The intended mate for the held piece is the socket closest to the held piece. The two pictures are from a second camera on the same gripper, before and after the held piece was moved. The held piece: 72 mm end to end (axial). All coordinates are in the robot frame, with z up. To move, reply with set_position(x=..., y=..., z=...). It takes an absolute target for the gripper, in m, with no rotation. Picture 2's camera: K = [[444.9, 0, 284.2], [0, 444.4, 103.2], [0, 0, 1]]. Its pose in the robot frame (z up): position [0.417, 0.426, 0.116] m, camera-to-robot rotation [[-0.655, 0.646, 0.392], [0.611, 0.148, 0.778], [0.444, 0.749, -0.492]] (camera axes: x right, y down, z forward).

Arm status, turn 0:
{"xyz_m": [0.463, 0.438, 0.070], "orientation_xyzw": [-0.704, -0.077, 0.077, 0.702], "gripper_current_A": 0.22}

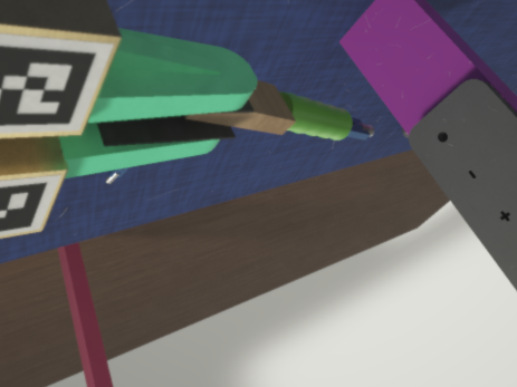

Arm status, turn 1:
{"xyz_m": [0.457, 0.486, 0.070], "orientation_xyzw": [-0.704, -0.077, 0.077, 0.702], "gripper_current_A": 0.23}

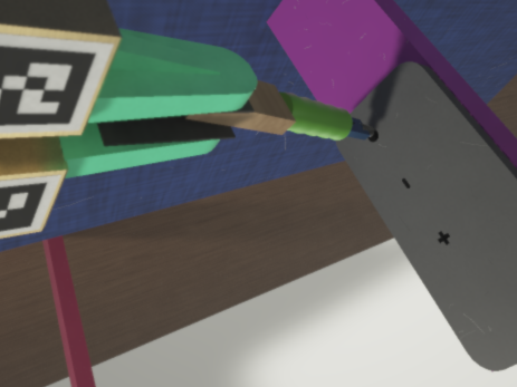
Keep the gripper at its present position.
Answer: set_position(x=0.457, y=0.486, z=0.070)
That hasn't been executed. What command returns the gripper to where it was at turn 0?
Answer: set_position(x=0.463, y=0.438, z=0.070)
